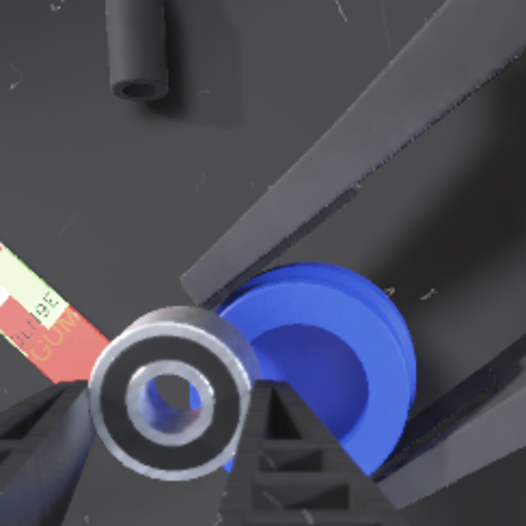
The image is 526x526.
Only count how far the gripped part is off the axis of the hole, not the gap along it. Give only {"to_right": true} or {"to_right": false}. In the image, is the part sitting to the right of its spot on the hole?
{"to_right": false}
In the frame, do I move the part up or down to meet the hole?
down
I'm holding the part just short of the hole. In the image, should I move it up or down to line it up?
down
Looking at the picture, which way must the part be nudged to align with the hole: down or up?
Down
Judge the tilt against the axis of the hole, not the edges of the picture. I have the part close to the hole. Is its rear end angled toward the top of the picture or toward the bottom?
Bottom
